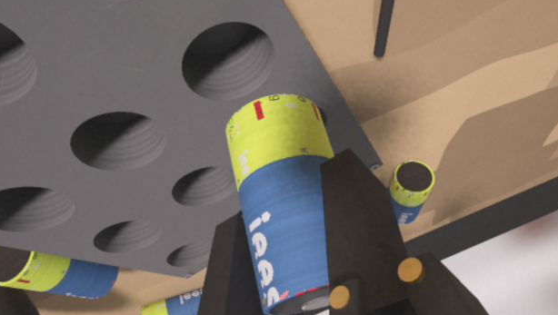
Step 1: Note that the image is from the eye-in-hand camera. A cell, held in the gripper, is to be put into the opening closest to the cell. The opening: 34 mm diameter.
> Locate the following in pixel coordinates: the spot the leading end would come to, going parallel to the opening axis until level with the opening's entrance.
[250, 75]
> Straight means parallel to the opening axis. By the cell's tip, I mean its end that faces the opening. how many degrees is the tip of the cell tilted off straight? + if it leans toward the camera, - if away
+3°
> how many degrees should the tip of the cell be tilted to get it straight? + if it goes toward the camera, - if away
-3°
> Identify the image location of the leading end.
[273, 126]
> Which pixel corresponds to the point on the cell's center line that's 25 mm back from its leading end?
[290, 188]
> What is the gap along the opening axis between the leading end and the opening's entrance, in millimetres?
26.2
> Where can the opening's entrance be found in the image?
[230, 65]
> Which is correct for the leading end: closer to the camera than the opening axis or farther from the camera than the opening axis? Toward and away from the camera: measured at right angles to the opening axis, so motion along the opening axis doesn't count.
Farther
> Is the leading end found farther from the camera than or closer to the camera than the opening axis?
Farther
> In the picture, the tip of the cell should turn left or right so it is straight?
left
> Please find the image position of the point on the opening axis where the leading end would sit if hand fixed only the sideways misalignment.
[252, 117]
